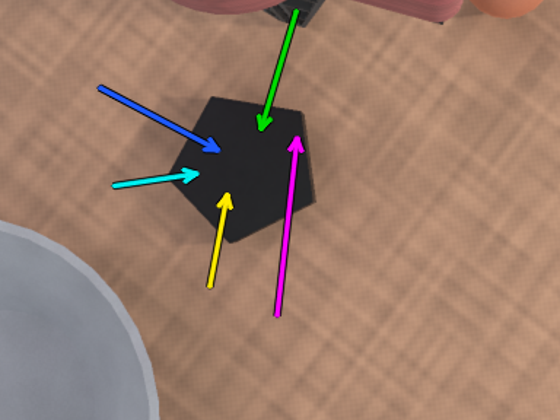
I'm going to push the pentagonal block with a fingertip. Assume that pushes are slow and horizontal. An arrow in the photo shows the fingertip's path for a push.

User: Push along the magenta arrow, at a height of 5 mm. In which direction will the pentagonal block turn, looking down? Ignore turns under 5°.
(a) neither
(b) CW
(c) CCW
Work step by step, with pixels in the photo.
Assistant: The push goes from (277, 315) to (297, 138).
In the photo, it goes mostly up.
The center of mass is at (246, 166).
The push's line passes right of the center of mass.
Pushing up, right of the center of mass, turns it counterclockwise.
Answer: c
